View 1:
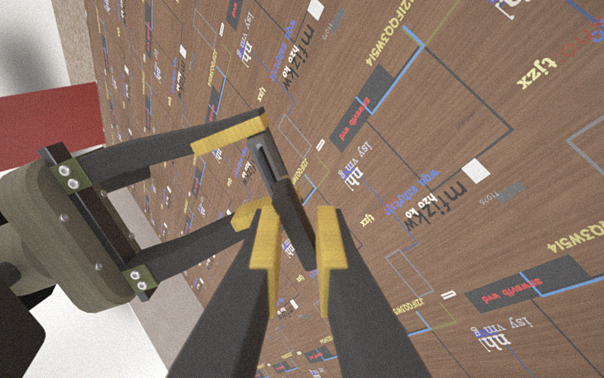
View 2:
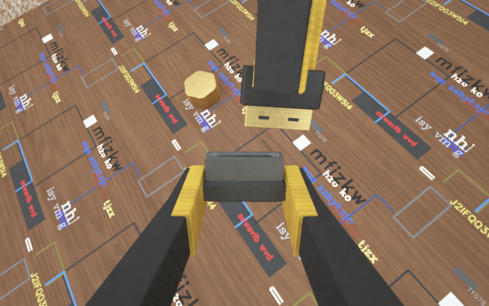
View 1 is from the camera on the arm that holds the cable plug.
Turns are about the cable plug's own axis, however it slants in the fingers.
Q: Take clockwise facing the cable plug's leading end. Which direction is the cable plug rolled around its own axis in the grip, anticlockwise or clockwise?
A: clockwise
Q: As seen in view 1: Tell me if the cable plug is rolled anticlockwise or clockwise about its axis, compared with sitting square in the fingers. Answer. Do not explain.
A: anticlockwise
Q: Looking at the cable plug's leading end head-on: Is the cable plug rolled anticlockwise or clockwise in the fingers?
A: clockwise
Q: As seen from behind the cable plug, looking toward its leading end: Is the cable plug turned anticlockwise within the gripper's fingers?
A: yes
